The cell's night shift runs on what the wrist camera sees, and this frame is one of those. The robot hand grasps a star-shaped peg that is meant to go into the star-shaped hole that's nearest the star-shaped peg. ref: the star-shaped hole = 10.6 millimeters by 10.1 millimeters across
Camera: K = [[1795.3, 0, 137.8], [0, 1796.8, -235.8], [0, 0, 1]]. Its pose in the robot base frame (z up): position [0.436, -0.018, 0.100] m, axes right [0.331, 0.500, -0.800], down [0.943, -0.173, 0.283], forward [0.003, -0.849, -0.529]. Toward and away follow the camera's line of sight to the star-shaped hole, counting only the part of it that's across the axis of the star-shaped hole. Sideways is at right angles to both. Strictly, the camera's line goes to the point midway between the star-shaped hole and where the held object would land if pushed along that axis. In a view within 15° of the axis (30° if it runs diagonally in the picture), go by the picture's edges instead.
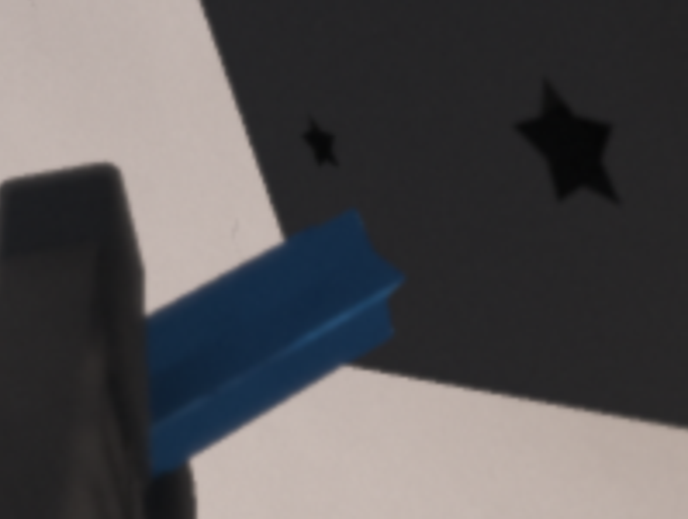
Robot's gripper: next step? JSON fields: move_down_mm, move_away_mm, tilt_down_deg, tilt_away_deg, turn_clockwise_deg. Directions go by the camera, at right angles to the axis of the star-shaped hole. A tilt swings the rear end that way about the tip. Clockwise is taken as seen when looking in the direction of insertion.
{"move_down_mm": 0.0, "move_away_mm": 0.0, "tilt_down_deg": 1, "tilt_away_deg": 2, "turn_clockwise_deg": -21}

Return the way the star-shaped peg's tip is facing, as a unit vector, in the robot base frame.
[0.02, -0.04, -1.00]
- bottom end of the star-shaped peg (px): x=360, y=268
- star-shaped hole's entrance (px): x=569, y=147
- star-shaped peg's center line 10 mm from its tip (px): x=247, y=333
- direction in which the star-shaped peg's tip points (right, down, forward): [0.79, -0.25, 0.56]
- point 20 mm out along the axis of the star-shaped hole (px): x=366, y=265
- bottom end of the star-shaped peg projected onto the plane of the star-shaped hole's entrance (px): x=568, y=146
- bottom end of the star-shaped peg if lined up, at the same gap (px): x=361, y=269
